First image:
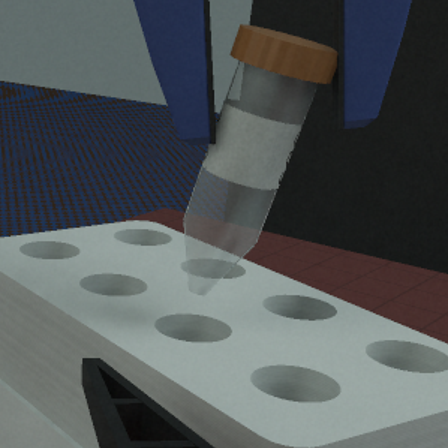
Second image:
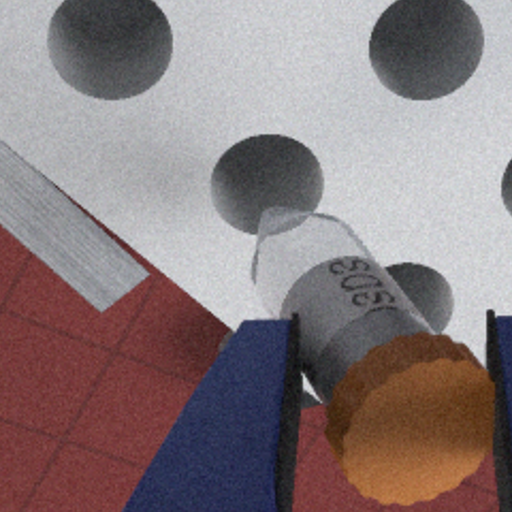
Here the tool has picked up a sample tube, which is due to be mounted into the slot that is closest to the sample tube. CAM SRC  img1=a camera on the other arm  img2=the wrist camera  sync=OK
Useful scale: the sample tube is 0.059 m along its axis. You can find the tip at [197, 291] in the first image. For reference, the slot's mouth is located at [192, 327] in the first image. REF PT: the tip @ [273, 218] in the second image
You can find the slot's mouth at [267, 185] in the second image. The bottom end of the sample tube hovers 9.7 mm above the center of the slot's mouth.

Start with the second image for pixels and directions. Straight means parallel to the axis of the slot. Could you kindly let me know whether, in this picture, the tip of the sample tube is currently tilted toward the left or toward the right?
The tip is tilted toward the left.

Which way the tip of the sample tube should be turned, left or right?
It should be turned to the right.
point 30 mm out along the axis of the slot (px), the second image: [287, 279]
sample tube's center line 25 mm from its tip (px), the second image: [328, 296]

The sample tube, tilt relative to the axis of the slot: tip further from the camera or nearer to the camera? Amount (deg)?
2° nearer
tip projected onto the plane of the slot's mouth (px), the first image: [192, 329]
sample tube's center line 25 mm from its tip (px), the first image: [233, 193]
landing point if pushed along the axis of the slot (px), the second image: [267, 190]
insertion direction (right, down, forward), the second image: [-0.19, -0.48, 0.86]

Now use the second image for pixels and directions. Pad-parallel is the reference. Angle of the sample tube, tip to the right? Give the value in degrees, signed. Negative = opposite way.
-22

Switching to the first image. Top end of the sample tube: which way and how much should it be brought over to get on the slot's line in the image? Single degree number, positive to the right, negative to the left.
-12°
